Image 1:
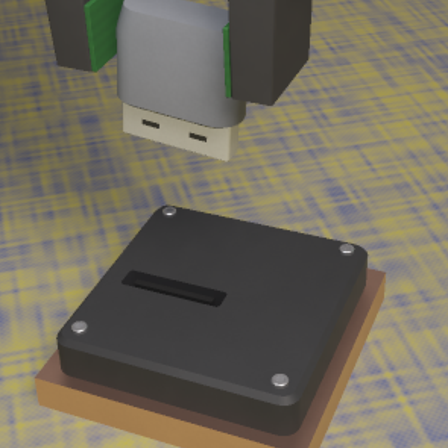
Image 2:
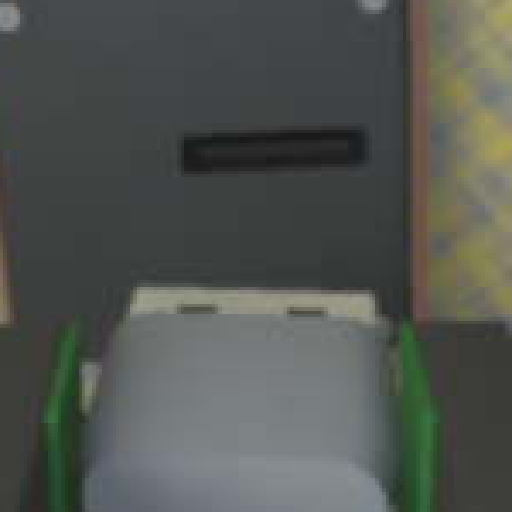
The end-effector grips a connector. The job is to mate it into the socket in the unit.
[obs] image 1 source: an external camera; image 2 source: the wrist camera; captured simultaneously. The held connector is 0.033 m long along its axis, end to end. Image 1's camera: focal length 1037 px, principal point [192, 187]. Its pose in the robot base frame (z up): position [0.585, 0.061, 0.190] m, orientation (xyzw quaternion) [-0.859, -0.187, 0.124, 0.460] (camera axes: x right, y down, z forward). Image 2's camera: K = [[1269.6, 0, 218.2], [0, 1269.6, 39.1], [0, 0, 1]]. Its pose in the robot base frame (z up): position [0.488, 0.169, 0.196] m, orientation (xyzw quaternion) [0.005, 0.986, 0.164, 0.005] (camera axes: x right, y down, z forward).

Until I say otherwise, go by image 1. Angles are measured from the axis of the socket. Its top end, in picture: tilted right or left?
right
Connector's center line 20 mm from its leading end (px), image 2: [243, 416]
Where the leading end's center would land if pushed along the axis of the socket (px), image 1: [187, 290]
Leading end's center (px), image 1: [179, 140]
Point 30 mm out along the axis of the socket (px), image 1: [167, 192]
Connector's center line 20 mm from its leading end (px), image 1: [181, 66]
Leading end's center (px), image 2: [254, 312]
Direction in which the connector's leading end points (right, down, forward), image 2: [0.08, -0.33, 0.94]
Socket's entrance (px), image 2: [274, 150]
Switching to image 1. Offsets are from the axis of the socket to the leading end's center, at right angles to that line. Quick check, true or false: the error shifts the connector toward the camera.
True
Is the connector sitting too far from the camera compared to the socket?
No
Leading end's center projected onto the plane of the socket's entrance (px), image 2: [248, 154]
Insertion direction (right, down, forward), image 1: [0.04, 0.84, 0.55]
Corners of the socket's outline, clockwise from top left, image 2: [179, 135], [367, 126], [368, 165], [182, 174]
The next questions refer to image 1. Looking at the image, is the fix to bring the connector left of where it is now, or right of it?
The fix is to bring it left.
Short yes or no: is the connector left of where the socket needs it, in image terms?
No
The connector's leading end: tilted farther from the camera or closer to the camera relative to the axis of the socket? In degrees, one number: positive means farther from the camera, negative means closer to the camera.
2
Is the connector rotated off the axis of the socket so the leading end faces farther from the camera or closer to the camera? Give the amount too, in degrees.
2 deg farther
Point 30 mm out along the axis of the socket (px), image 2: [282, 246]
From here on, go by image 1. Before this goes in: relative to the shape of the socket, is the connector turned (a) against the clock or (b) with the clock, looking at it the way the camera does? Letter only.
b
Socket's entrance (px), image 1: [173, 288]
